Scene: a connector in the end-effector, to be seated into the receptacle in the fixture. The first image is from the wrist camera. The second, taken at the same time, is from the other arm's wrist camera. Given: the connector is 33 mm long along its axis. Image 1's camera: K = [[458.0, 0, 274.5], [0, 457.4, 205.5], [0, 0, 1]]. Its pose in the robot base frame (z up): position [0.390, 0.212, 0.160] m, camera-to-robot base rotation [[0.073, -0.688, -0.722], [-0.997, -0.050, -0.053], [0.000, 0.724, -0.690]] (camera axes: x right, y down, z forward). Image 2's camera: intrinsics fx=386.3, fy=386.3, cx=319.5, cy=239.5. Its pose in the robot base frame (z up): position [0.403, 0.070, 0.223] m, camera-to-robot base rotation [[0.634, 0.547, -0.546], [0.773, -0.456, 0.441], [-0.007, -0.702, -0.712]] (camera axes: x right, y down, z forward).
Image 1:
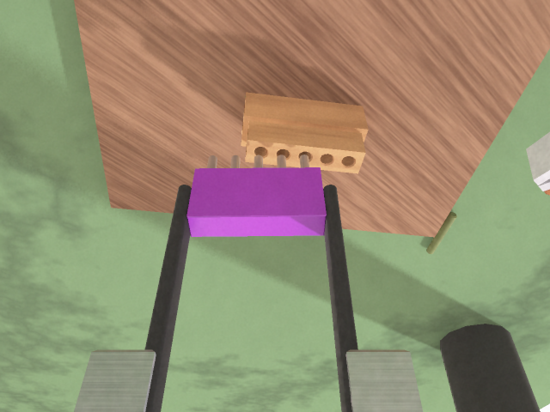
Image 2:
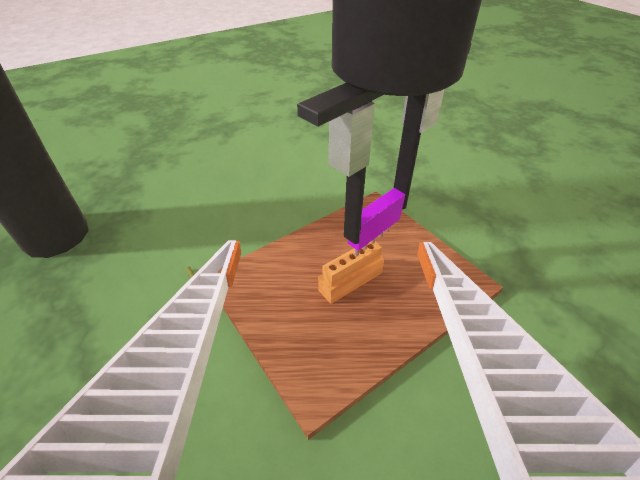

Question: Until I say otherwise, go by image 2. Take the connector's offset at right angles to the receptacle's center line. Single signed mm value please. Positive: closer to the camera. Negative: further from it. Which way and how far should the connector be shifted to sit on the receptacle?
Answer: 11.6
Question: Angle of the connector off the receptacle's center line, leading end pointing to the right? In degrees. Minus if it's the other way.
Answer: -1
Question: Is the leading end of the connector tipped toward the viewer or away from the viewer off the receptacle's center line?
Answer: Away
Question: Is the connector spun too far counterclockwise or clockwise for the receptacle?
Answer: Counterclockwise
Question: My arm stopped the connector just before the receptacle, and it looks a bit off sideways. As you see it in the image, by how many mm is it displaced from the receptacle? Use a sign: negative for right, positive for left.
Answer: -12.0 mm
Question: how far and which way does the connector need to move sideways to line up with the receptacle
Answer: 12.0 mm left
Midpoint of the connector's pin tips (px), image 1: (258, 158)
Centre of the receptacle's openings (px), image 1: (304, 157)
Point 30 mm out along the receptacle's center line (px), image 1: (309, 219)
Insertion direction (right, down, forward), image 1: [0.00, -0.72, 0.69]
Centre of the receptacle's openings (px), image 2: (352, 256)
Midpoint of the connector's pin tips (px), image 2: (372, 242)
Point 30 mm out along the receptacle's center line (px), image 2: (355, 222)
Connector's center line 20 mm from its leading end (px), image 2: (376, 220)
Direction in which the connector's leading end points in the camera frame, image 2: [-0.01, 0.68, 0.74]
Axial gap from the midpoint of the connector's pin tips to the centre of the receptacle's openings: 3.5 mm
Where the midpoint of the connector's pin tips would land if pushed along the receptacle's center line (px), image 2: (372, 245)
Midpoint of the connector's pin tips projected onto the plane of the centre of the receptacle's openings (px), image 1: (258, 152)
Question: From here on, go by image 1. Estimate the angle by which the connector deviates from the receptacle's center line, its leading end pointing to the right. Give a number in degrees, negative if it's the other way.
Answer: -1
